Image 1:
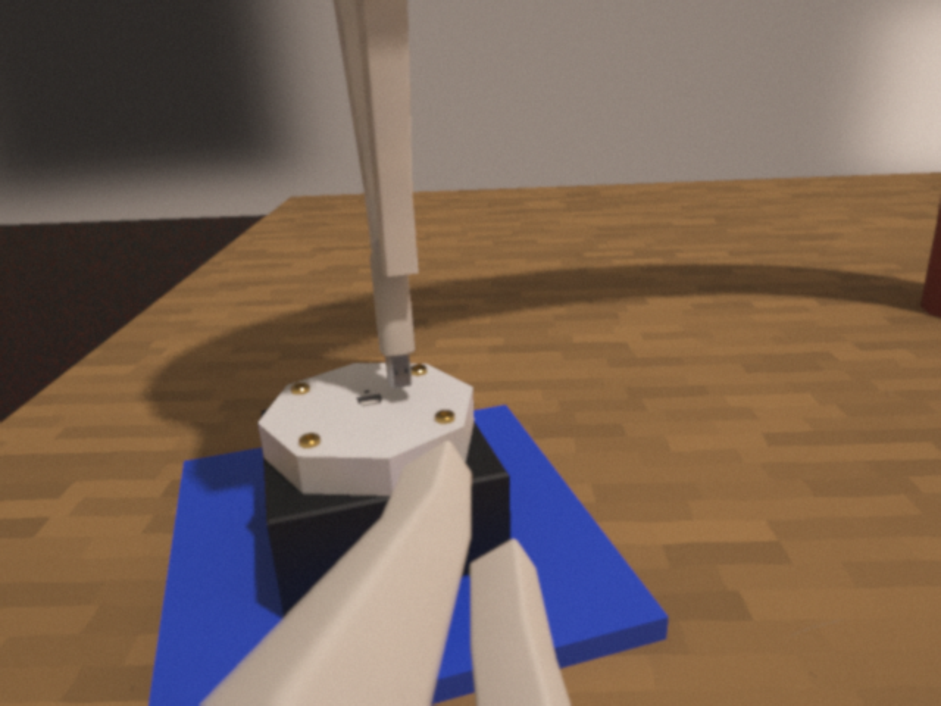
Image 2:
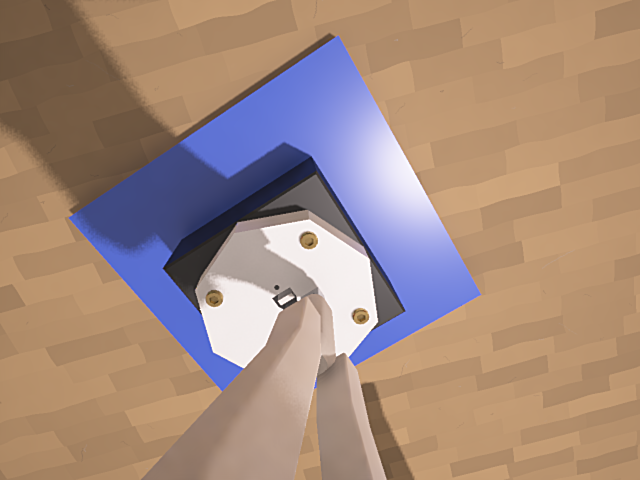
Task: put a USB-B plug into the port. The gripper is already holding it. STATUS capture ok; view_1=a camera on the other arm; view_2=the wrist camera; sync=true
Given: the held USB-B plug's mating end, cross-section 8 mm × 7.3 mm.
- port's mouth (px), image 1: (369, 400)
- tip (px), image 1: (400, 384)
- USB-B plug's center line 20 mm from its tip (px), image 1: (395, 328)
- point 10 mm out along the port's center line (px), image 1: (367, 374)
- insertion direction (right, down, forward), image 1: [0.04, 0.92, 0.39]
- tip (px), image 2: (314, 299)
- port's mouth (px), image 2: (286, 300)
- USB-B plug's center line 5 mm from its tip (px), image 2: (314, 304)
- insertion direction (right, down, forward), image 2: [-0.07, -0.34, 0.94]
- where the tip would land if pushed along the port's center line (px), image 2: (313, 292)
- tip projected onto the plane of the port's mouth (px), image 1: (402, 399)

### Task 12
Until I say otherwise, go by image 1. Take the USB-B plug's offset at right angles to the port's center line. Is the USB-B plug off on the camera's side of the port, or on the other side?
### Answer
the camera's side

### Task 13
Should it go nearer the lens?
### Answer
No

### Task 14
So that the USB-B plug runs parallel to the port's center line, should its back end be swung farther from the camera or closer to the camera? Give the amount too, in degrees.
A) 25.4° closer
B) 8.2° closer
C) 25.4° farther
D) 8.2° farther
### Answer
B

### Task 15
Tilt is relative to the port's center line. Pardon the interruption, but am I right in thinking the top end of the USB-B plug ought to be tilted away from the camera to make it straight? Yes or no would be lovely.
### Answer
No

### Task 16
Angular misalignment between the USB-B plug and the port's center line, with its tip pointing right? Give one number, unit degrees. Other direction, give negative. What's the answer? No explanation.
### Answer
0.7
